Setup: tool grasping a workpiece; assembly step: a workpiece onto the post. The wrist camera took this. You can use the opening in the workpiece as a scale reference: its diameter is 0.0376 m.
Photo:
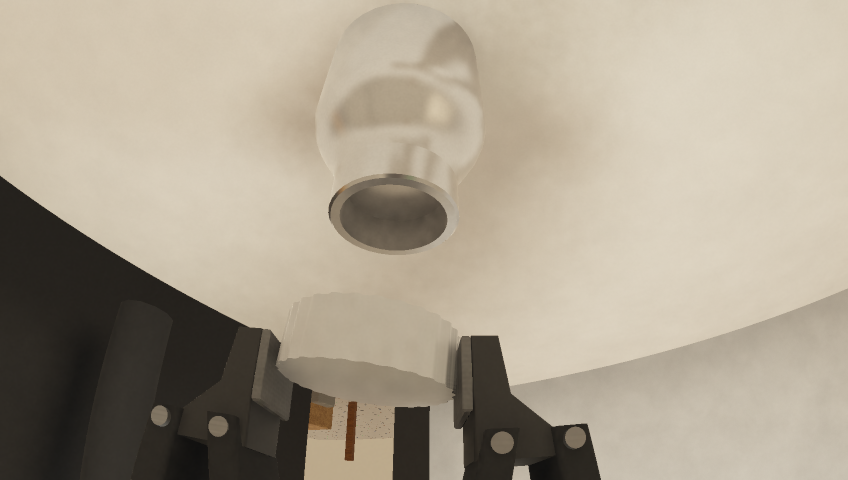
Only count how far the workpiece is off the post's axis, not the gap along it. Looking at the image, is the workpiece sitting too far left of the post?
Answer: Yes
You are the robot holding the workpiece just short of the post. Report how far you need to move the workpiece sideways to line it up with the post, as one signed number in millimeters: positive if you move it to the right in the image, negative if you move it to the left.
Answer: +3.2 mm
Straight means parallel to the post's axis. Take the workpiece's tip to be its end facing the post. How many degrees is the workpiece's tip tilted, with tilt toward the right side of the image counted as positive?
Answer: 5°
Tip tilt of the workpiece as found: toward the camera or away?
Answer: As found, the tip is tilted 2° toward the camera.
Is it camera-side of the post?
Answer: No.
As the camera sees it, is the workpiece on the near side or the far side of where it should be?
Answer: the far side
